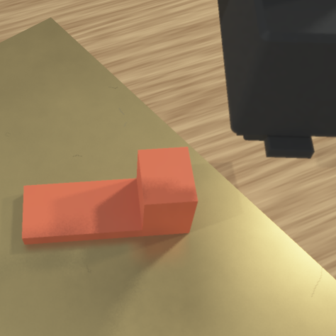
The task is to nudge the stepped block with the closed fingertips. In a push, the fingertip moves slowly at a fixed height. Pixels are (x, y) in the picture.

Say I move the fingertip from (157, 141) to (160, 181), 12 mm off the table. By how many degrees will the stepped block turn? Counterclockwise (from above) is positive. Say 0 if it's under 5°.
-26
